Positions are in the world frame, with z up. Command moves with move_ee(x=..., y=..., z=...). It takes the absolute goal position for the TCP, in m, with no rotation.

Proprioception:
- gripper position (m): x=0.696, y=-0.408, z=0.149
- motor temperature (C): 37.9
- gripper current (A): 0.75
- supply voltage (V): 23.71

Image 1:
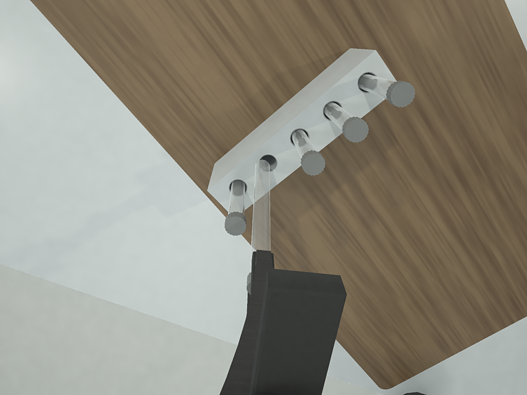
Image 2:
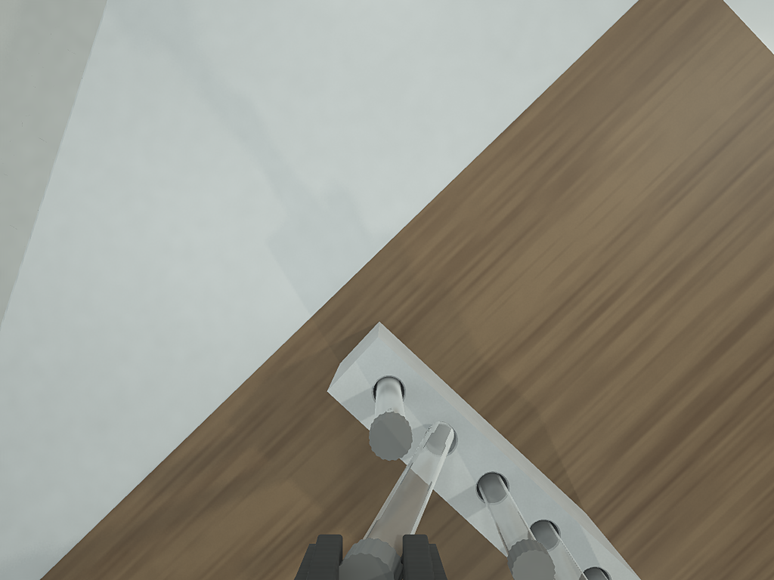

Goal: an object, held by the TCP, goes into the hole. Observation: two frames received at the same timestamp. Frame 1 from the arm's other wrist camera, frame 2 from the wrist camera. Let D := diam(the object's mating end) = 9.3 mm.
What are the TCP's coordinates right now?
x=0.696, y=-0.408, z=0.149
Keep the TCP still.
move_ee(x=0.696, y=-0.408, z=0.149)
